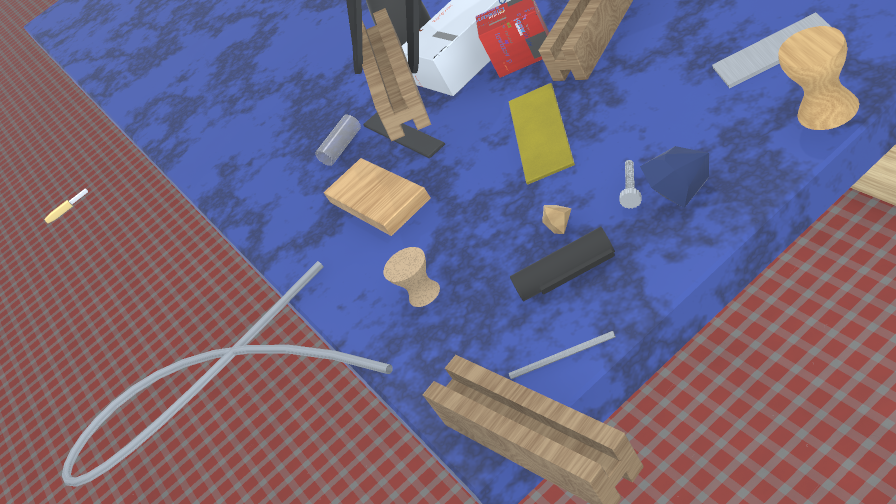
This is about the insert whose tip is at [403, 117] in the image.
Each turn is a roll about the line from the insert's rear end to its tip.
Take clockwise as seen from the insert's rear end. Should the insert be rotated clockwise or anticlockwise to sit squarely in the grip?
Anticlockwise
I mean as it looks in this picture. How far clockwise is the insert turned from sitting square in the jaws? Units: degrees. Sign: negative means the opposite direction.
-26
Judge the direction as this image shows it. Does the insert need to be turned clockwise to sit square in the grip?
Yes
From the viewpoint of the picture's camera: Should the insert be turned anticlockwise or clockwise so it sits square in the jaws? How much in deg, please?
Clockwise, 26 deg
